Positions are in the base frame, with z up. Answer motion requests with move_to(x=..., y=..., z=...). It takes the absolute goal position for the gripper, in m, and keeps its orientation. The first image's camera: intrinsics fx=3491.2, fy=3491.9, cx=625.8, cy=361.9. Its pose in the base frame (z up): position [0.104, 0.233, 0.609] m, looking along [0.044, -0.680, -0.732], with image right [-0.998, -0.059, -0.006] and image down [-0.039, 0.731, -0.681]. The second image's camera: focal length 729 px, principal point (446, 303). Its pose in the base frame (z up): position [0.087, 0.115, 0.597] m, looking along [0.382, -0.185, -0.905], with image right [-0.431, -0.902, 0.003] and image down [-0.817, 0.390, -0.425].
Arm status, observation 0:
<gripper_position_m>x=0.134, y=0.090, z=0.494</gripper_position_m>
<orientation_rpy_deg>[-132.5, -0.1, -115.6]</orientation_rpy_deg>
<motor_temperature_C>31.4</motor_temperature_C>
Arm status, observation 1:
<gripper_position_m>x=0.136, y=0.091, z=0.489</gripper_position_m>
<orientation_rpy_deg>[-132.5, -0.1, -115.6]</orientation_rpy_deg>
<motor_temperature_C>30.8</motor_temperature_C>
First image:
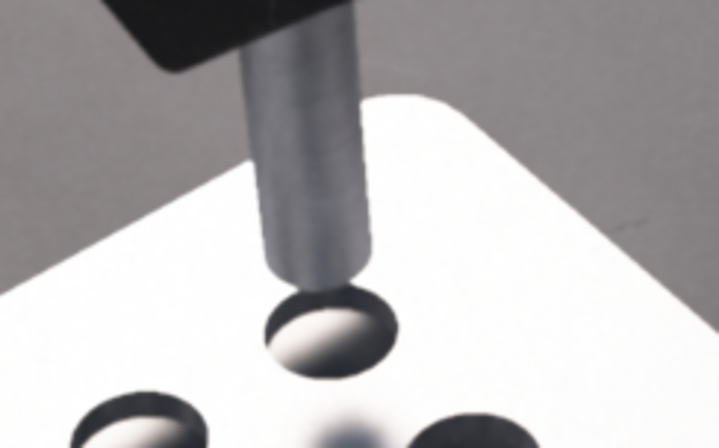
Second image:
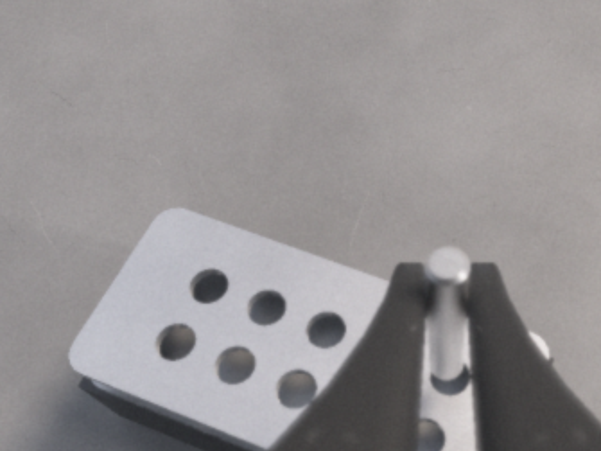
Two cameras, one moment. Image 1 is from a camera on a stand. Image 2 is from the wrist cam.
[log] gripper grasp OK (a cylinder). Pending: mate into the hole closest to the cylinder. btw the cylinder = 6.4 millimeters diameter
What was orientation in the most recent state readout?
[-132.5, -0.1, -115.6]
